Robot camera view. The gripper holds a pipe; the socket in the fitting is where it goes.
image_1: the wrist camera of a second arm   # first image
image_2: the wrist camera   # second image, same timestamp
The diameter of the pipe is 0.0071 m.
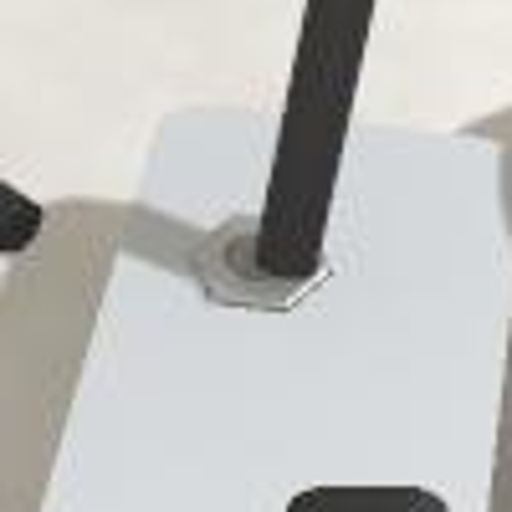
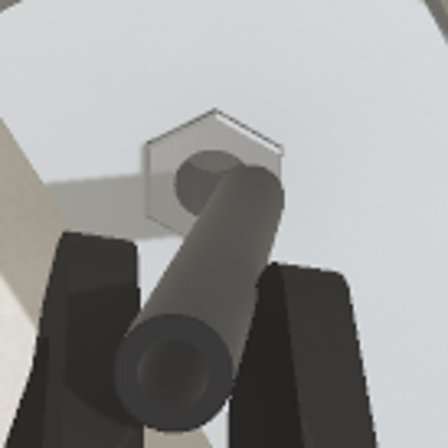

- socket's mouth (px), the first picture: [260, 256]
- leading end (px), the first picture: [284, 263]
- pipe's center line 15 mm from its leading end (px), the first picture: [311, 139]
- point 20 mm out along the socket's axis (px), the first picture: [265, 117]
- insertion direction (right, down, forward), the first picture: [-0.07, 0.78, 0.63]
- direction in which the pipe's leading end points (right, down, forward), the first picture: [-0.21, 0.91, 0.35]
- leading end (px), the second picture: [250, 198]
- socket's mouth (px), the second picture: [213, 184]
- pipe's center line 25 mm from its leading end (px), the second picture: [235, 231]
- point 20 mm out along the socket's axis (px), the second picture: [209, 277]
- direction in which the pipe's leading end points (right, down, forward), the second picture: [0.00, -0.09, 1.00]
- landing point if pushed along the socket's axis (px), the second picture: [250, 191]
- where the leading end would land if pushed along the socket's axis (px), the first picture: [284, 275]
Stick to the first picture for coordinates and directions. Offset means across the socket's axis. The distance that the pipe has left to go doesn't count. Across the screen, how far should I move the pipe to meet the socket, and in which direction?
3 mm to the left
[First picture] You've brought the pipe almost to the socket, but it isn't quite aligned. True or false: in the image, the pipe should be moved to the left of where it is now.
True
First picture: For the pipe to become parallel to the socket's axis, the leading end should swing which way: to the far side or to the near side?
far side
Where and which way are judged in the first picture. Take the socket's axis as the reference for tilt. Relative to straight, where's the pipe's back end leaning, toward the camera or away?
It's leaning away from the camera.
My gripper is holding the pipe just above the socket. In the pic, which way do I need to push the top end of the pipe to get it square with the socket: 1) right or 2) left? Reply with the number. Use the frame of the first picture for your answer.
2
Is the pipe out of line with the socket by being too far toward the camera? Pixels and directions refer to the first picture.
Yes
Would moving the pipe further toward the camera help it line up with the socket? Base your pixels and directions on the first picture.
No
